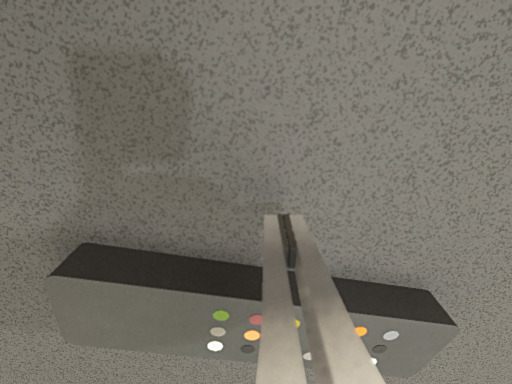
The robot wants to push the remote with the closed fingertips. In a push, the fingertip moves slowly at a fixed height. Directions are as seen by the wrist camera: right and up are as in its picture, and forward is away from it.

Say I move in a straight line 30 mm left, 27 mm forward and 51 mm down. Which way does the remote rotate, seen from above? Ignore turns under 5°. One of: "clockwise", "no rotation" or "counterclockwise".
counterclockwise

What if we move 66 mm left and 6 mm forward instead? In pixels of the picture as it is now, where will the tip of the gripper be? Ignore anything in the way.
(116, 220)
